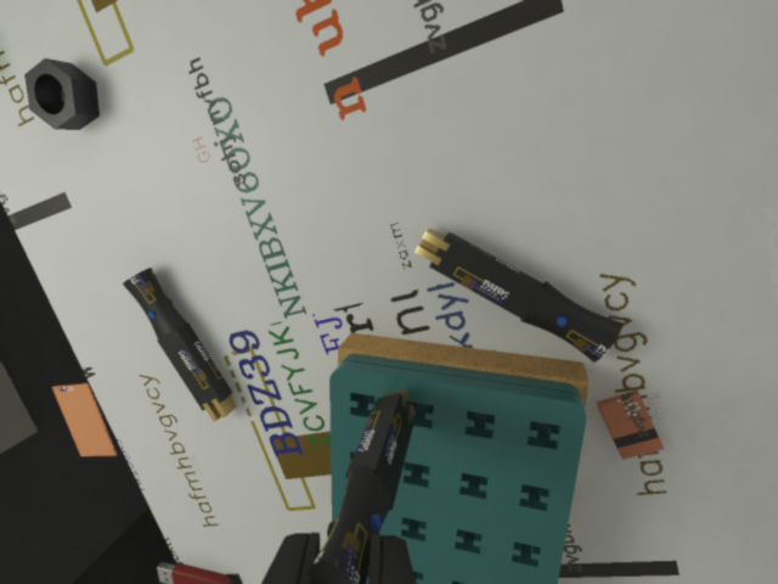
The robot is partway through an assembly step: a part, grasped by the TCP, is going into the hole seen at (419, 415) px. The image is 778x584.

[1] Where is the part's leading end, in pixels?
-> (398, 401)
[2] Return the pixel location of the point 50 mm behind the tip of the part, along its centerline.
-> (369, 490)
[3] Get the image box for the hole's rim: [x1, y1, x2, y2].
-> [406, 402, 432, 428]
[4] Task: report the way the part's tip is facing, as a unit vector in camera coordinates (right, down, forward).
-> [0.20, -0.31, 0.93]
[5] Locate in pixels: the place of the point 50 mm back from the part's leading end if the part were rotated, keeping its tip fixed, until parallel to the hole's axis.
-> (359, 485)
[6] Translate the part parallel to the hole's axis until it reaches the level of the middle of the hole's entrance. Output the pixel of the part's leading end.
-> (399, 399)
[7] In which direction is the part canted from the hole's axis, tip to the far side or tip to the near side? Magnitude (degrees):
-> 0.0 degrees
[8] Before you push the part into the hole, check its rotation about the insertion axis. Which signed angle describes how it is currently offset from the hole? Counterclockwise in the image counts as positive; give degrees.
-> +21.6°
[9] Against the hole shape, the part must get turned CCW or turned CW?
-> CW
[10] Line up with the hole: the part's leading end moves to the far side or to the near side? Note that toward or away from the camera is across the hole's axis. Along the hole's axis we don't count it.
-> Far side
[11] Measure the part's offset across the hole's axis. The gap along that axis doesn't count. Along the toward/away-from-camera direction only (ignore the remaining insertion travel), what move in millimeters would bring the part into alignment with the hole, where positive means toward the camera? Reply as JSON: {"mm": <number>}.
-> {"mm": -2.9}
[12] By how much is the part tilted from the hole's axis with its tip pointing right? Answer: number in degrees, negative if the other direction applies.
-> -3.7
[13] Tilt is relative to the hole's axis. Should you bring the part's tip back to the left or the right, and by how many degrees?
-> The right, 3.7°
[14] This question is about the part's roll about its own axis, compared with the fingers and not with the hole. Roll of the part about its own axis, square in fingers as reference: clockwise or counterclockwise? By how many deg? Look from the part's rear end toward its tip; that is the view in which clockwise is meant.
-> Counterclockwise, 21.9 degrees
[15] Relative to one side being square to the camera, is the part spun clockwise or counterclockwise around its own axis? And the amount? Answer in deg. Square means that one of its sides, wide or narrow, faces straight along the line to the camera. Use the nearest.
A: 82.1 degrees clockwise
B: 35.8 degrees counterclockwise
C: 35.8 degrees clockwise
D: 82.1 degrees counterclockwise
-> B
